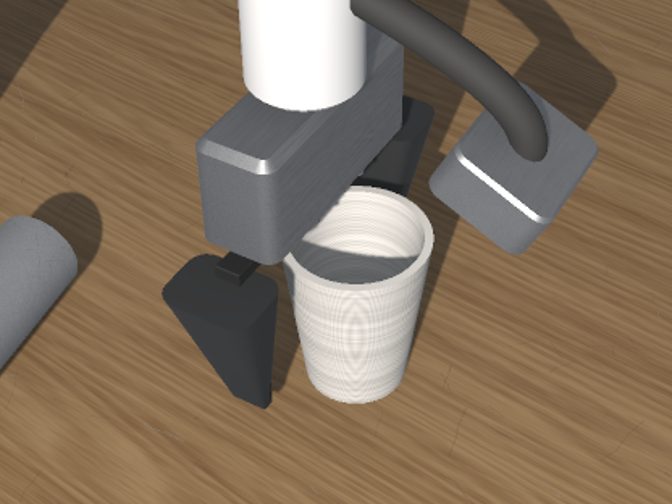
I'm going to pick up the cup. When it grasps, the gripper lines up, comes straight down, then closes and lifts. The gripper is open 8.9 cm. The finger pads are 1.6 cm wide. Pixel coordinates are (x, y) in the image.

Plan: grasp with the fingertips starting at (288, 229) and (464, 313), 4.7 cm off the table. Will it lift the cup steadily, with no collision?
Yes.
